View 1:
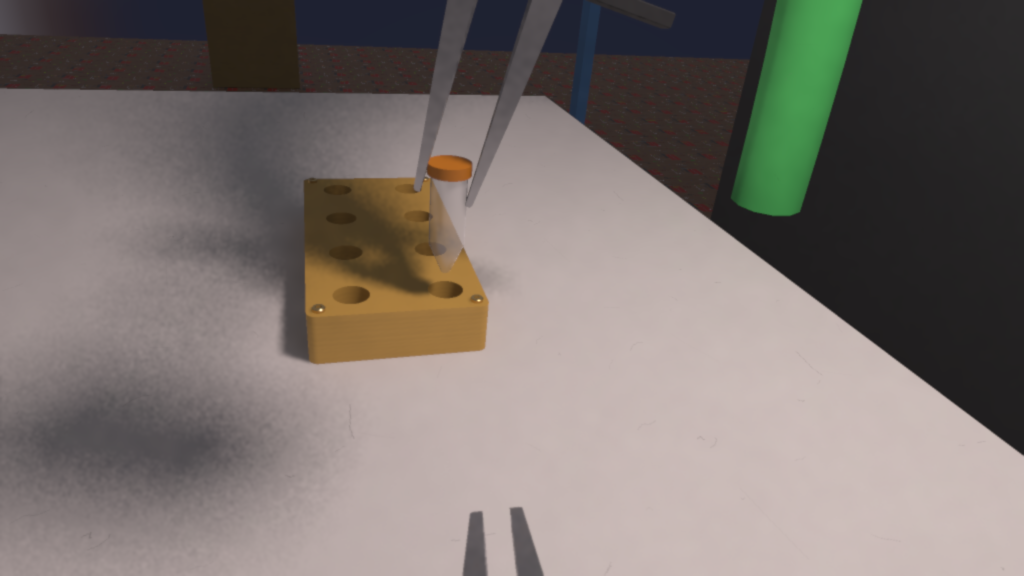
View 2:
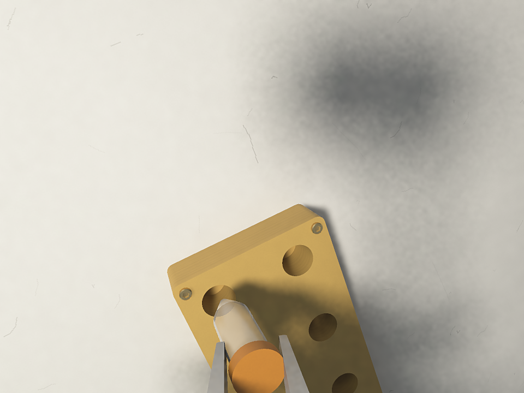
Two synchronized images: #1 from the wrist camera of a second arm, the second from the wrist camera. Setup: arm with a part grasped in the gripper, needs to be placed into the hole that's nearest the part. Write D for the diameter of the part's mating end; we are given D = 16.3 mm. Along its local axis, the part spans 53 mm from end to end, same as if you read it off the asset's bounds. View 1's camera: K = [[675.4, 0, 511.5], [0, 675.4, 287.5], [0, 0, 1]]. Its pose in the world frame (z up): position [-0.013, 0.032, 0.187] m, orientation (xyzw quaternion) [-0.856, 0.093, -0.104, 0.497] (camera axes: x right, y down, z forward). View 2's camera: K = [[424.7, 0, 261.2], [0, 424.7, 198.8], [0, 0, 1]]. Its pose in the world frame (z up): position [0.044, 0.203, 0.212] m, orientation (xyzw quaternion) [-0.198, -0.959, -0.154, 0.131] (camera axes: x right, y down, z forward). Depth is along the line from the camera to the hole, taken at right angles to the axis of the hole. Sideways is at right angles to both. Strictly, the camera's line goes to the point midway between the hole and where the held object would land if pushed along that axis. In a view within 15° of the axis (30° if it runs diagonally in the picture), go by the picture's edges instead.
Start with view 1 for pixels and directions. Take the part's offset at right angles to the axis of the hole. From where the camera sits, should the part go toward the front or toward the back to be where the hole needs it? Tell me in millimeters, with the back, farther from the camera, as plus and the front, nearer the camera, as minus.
+5.9 mm

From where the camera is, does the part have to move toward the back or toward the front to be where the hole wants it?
back

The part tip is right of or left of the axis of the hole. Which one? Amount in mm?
Left, 0.5 mm

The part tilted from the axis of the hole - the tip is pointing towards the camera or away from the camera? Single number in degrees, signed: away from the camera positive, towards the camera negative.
0
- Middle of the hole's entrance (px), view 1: [445, 289]
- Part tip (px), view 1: [445, 270]
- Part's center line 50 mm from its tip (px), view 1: [449, 168]
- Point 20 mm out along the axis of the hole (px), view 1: [447, 252]
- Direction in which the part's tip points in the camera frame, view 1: [-0.09, 0.87, 0.48]
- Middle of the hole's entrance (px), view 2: [219, 301]
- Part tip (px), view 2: [224, 302]
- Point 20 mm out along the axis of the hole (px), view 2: [228, 321]
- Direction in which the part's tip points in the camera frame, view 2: [-0.31, -0.24, 0.92]
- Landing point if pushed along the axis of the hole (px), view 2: [217, 290]
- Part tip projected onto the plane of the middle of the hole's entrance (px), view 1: [444, 295]
